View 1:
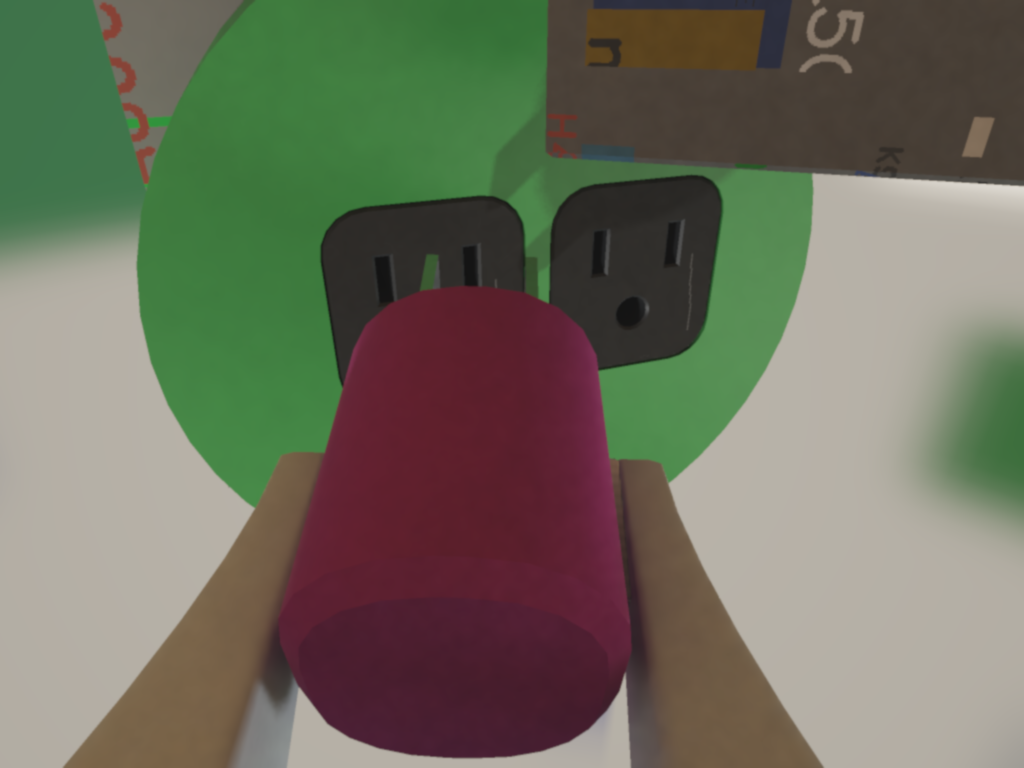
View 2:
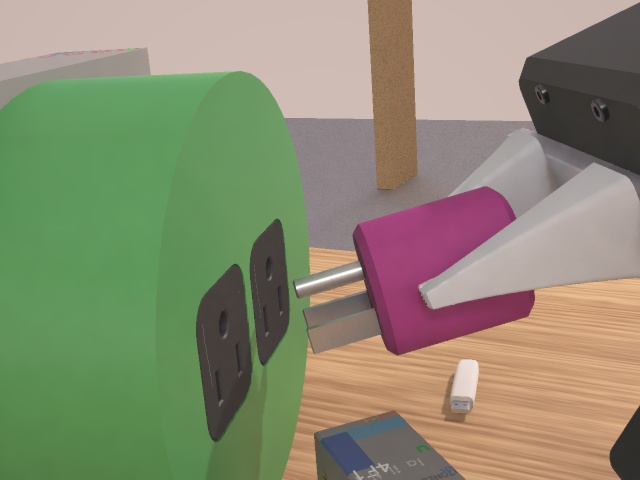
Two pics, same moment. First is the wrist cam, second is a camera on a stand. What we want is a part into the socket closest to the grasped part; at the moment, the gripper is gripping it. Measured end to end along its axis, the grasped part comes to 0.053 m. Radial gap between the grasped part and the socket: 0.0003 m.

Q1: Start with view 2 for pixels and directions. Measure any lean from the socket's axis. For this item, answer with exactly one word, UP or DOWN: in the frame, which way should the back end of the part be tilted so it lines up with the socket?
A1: DOWN
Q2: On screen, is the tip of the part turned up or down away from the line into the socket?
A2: down
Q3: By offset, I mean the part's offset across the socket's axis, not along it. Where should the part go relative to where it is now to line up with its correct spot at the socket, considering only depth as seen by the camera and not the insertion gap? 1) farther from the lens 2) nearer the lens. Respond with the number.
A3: 1
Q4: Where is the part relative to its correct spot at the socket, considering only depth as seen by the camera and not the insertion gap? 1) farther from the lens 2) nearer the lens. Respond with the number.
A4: 2
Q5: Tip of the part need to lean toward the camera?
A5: No
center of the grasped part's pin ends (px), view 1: (482, 306)
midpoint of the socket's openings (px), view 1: (431, 307)
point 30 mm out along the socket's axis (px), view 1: (489, 413)
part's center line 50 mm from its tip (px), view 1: (458, 660)
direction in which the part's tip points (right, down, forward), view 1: [0.01, -0.67, 0.74]
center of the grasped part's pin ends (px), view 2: (301, 312)
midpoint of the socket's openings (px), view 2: (271, 290)
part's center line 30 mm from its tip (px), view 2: (422, 276)
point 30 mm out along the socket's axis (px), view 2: (392, 293)
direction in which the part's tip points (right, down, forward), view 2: [-0.96, 0.28, -0.01]
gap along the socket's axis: 8.8 mm
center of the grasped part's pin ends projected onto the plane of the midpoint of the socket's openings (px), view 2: (266, 311)
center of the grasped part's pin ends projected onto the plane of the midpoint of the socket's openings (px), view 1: (466, 283)
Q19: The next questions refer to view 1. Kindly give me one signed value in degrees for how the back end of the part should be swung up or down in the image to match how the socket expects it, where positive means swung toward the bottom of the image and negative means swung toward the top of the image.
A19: -12°
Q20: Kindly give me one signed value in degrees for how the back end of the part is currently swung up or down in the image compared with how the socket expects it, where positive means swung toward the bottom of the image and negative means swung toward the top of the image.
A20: +12°
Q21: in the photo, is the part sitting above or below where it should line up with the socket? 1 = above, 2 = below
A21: 1
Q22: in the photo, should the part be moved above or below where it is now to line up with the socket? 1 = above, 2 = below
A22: 2
